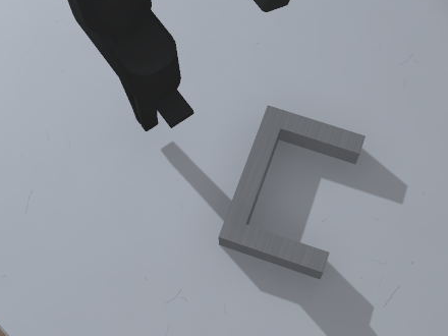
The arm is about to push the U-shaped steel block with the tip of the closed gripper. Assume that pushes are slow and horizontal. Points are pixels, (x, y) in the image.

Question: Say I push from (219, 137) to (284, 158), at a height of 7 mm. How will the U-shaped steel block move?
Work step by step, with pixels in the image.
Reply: In the image, it goes mostly right.
The center of mass is at (279, 185).
The push's line passes above the center of mass.
Pushing right, above the center of mass, turns it clockwise.
Answer: It slides, and turns clockwise by about 20° (seen from above).
